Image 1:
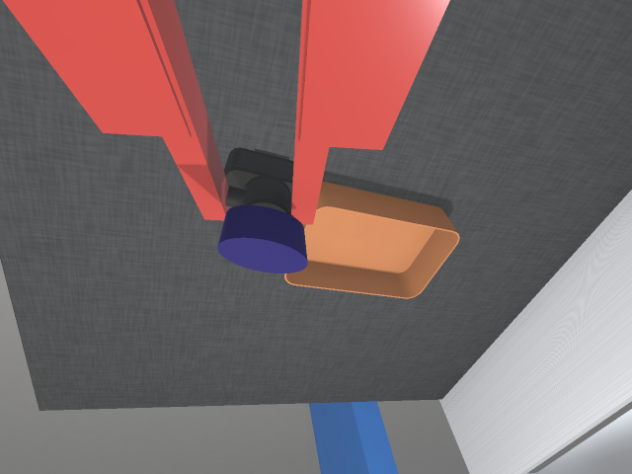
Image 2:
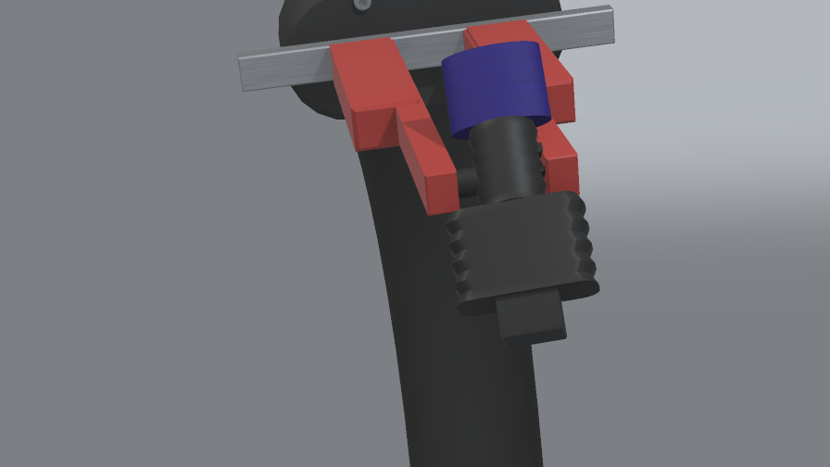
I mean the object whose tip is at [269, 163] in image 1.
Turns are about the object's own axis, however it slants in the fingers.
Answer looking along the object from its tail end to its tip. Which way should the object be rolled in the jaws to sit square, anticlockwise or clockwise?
Anticlockwise
